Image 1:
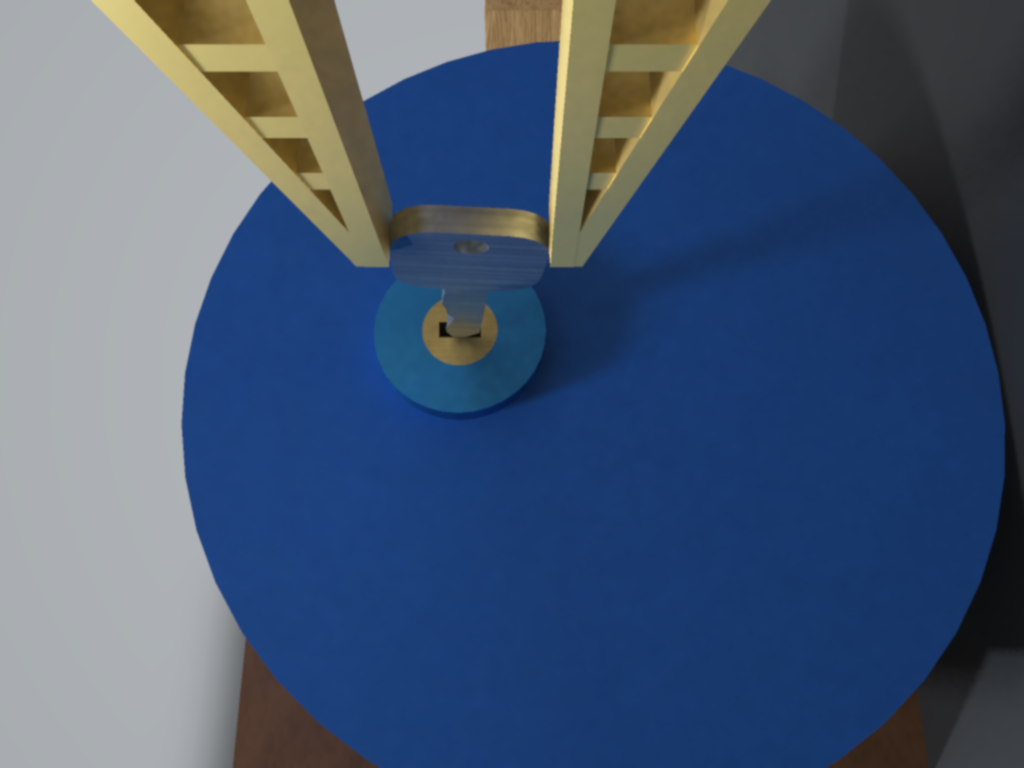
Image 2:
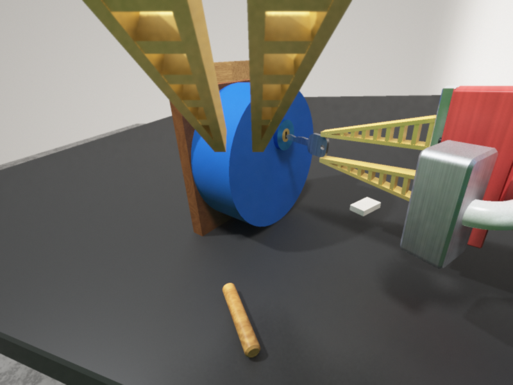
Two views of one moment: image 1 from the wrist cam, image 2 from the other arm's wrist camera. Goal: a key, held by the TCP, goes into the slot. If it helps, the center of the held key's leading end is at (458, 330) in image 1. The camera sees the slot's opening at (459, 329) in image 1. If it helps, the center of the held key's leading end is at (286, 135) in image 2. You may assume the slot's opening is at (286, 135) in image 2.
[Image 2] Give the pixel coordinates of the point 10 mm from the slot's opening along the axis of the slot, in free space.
(295, 136)
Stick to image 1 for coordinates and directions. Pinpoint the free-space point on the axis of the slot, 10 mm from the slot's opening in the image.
(455, 305)
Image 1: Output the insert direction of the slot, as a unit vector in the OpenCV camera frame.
[0.00, 0.30, 0.95]
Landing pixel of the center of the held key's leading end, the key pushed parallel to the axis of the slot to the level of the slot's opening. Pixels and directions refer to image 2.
(285, 135)
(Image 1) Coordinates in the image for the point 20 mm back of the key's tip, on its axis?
(464, 289)
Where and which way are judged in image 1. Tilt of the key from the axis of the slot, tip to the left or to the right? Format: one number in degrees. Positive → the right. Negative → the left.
-5
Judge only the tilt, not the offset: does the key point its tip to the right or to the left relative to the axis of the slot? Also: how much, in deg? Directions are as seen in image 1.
5° left
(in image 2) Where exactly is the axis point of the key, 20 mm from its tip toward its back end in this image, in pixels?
(304, 141)
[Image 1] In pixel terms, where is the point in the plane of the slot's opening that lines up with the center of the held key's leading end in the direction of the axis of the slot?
(459, 333)
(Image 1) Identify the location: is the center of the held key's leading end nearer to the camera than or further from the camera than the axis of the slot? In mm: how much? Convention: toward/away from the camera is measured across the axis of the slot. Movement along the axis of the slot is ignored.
0.7 mm nearer
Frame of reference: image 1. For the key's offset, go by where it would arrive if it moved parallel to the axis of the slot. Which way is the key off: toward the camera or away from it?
Toward the camera, 0.7 mm.
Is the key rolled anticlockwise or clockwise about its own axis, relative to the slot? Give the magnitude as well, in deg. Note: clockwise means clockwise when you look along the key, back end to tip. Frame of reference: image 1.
0°
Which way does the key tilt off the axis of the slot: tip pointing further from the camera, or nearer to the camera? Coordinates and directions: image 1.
further
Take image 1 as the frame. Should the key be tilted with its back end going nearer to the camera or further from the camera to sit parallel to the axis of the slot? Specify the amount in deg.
7° further
